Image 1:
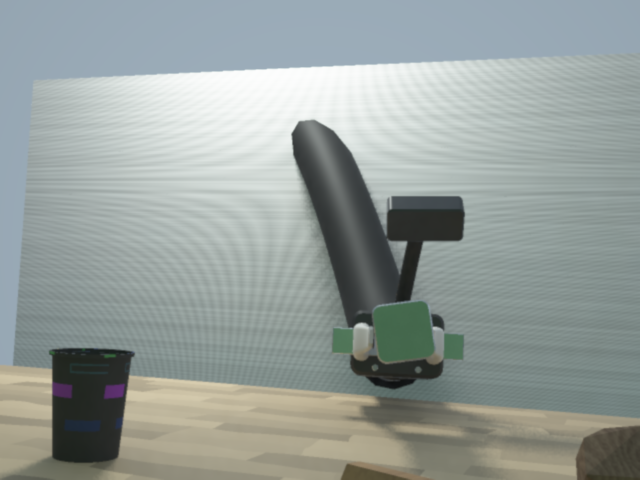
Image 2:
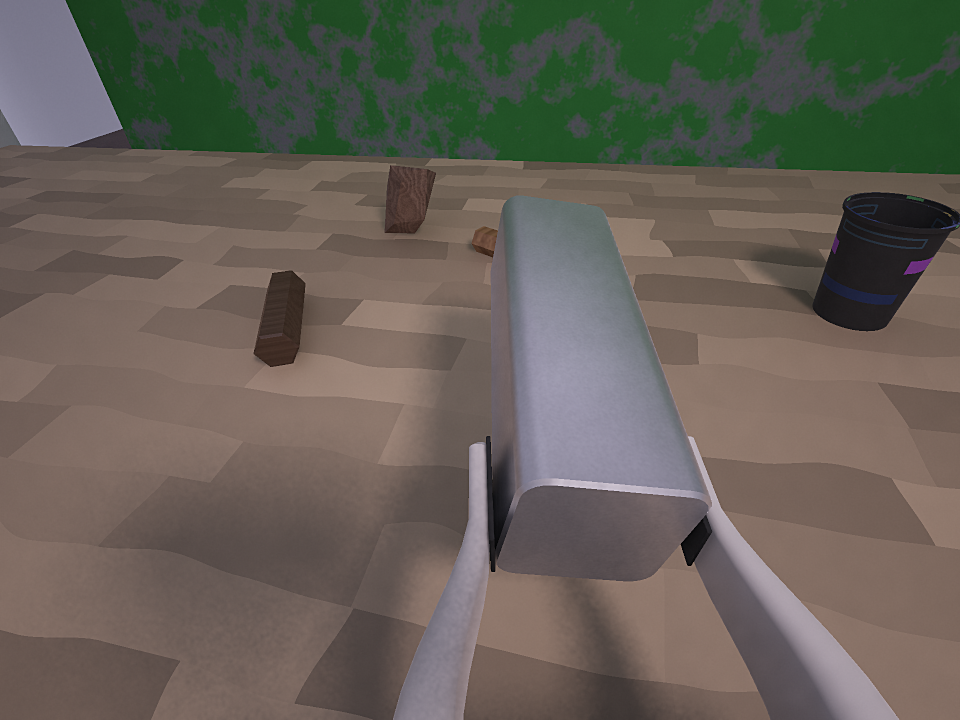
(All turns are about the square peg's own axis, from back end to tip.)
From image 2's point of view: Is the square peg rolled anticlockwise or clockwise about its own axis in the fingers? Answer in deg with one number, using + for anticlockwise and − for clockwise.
-10

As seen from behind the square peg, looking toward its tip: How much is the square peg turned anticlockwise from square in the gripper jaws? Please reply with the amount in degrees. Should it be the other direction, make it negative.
-10
